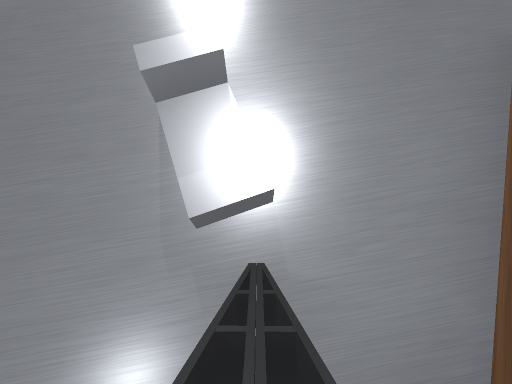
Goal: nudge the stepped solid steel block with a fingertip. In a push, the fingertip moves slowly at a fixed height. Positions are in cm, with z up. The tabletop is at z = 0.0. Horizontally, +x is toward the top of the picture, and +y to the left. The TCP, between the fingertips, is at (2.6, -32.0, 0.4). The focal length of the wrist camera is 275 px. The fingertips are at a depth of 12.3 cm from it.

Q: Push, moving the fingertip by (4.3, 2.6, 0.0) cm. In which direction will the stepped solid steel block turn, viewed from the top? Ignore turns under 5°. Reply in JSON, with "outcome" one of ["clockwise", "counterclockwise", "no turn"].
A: {"outcome": "clockwise"}
